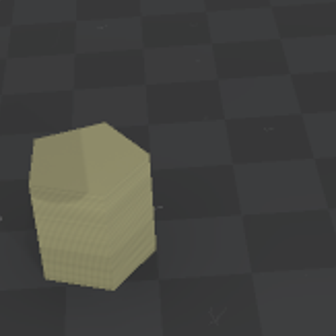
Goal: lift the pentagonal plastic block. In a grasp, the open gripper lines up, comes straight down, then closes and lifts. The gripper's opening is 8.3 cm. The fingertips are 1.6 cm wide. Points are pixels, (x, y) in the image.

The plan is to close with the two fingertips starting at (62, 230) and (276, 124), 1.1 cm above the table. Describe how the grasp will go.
A finger hits the pentagonal plastic block on the way in.
